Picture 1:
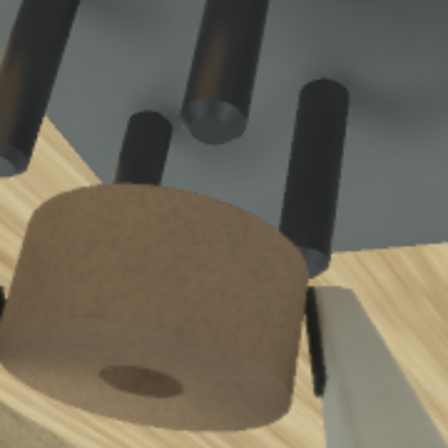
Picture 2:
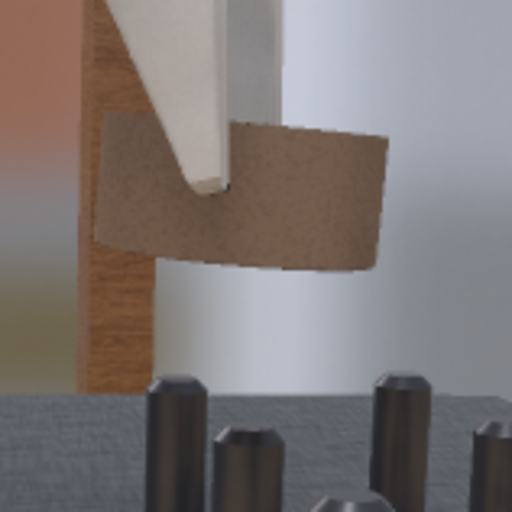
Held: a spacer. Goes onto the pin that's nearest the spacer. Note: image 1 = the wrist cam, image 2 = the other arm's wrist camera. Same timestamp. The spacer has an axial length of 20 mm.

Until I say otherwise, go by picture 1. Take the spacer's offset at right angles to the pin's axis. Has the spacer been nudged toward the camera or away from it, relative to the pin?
Toward it
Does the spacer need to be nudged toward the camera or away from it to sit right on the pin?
Away from it
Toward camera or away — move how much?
2.4 mm away from the camera.
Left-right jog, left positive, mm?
-2.6 mm
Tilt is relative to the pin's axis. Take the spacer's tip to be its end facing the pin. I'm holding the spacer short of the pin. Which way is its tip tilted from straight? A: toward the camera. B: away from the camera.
A
